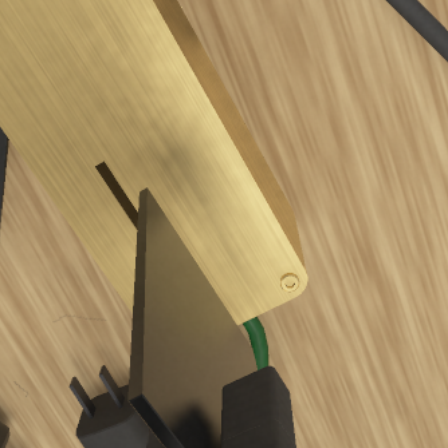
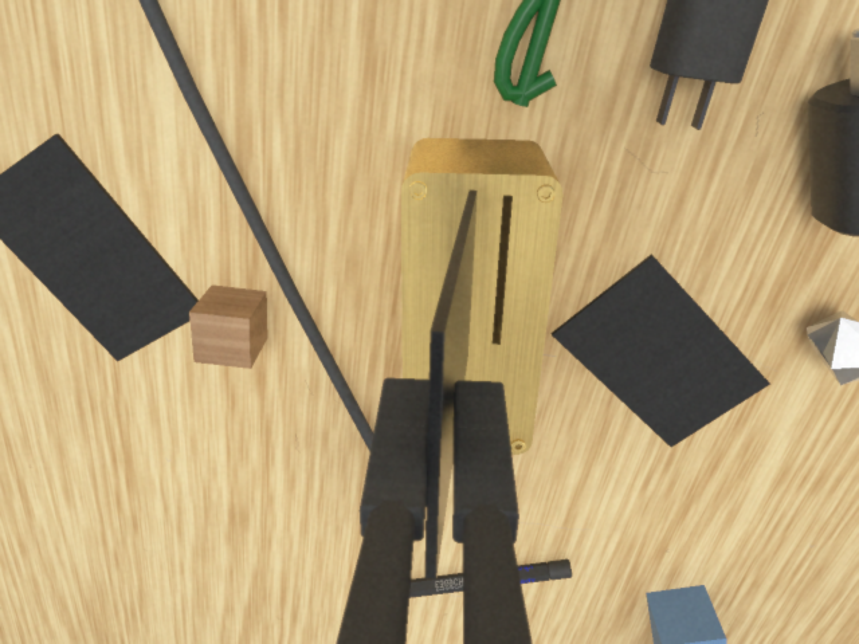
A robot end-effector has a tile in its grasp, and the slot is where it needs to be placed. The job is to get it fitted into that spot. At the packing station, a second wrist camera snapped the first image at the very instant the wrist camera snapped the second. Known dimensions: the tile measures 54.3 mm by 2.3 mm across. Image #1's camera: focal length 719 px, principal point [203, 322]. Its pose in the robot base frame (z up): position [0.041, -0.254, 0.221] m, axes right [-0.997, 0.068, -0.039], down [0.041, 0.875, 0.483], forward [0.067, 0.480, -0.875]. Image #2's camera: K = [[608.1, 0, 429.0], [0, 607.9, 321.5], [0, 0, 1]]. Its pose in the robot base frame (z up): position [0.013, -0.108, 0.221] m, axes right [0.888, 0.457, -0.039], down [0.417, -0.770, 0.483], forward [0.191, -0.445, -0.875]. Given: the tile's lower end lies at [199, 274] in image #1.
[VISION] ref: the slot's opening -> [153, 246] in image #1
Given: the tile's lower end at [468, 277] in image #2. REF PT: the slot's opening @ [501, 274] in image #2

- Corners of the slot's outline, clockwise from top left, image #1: [94, 166], [104, 161], [207, 318], [198, 322]
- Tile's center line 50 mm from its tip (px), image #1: [213, 379]
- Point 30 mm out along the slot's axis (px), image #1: [142, 293]
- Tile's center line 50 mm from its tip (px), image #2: [454, 357]
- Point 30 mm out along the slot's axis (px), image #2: [508, 316]
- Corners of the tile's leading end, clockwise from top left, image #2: [469, 189], [477, 190], [468, 355], [461, 354]
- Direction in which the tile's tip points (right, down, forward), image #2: [0.13, -0.44, 0.89]
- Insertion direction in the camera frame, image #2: [0.04, -0.48, 0.87]
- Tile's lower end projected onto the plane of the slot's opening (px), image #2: [467, 254]
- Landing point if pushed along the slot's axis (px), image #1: [202, 247]
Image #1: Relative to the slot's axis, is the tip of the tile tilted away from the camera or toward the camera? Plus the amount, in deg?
Away, 1°
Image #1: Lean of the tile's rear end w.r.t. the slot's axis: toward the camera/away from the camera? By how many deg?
Toward, 1°
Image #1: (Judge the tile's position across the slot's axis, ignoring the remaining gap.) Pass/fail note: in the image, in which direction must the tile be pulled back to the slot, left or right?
Left
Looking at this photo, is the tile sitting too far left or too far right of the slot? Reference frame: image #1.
It's sitting too far right.
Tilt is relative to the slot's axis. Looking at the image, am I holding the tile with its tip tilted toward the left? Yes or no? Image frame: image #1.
Yes
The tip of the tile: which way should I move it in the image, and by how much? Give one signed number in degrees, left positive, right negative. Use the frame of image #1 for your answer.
-6°
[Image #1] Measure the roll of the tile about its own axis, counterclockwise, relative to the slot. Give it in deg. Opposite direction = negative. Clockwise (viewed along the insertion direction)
0
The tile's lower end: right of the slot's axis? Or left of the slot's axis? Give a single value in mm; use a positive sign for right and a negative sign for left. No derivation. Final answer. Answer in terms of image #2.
-10.6
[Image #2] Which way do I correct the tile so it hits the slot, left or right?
right
